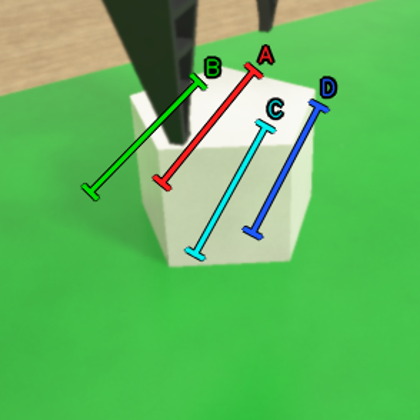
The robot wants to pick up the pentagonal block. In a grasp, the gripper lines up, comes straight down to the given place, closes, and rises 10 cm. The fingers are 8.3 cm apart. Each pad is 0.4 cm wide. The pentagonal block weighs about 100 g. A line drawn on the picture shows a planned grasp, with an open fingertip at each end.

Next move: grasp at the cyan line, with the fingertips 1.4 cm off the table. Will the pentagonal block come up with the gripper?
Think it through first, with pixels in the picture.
Open fingertips: (195, 254) and (265, 126)
Way in: clear.
The fingers overlap it by 3.0 cm from their tips.
Width at the pads: 5.5 cm
Once gripped, the pads press on it about 20° from head-on.
Weight: about 100 g
Center of mass: (226, 163), 0.3 cm horizontally from the middle of where it's gripped
The pads can hold that.
Answer: Yes
